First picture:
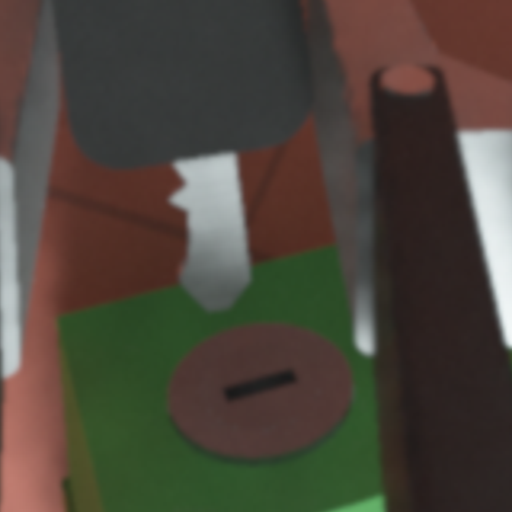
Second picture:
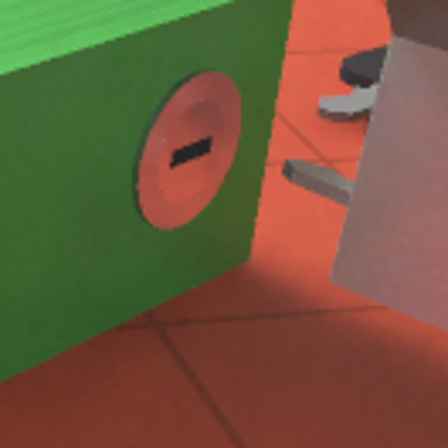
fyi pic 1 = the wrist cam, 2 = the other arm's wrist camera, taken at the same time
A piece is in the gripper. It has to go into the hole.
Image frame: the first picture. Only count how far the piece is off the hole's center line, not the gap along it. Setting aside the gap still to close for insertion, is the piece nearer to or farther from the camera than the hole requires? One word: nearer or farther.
nearer
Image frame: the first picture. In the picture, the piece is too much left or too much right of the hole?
Too much left
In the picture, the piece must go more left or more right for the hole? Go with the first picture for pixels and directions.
More right
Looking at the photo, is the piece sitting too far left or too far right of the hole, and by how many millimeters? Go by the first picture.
Too far left, 4 mm
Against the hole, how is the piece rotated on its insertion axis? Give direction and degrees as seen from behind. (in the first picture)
Clockwise 13.4°
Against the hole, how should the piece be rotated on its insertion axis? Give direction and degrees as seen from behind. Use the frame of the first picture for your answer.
Anticlockwise 13.4°
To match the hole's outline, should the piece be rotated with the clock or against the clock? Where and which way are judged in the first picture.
against
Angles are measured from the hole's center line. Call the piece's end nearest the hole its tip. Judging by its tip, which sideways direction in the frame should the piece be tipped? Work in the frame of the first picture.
Left
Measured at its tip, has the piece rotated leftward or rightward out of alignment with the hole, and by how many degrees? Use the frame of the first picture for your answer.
Rightward, 3.1°
